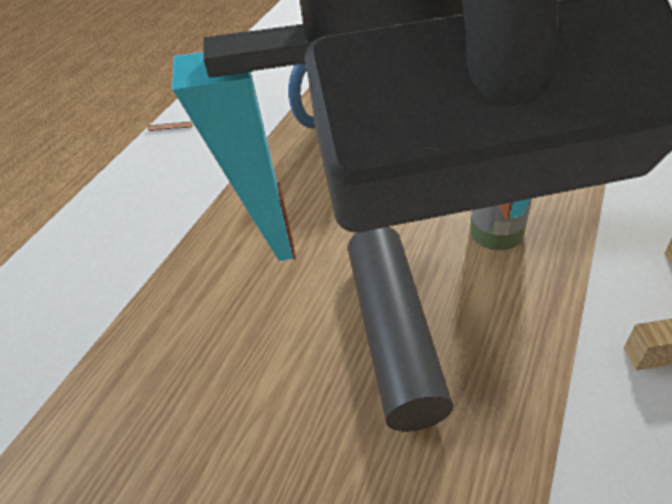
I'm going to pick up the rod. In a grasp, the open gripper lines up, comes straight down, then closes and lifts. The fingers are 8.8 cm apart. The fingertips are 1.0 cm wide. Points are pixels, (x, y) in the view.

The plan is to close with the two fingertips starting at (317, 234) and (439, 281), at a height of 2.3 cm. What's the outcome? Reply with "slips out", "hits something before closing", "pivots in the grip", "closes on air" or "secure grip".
slips out
